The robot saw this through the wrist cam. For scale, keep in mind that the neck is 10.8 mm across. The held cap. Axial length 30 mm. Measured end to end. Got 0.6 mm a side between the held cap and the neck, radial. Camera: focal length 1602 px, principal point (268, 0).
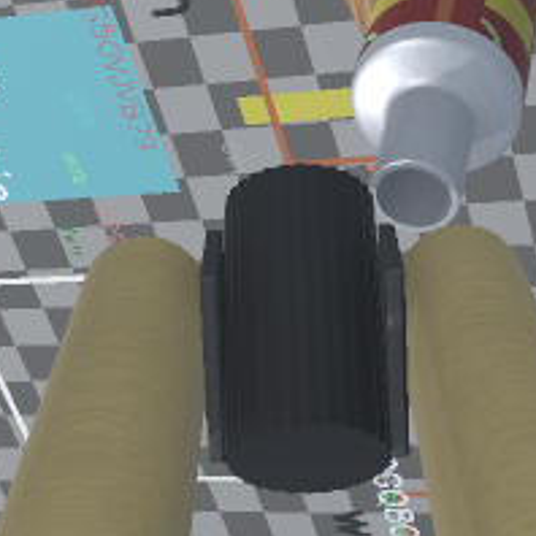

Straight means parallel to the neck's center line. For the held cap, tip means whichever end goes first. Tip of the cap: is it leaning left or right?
Left.

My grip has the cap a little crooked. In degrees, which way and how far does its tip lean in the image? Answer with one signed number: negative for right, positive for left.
16°

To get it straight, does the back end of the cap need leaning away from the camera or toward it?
Toward the camera

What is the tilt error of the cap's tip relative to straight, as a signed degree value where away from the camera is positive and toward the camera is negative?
-14°

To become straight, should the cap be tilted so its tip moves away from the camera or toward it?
It should be tilted so its tip moves away from the camera.

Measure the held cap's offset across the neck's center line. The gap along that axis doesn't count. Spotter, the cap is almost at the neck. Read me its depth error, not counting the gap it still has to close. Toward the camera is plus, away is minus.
+2.3 mm

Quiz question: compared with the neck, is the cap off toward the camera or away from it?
Toward it

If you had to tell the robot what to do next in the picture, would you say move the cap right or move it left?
I'd say move it right.
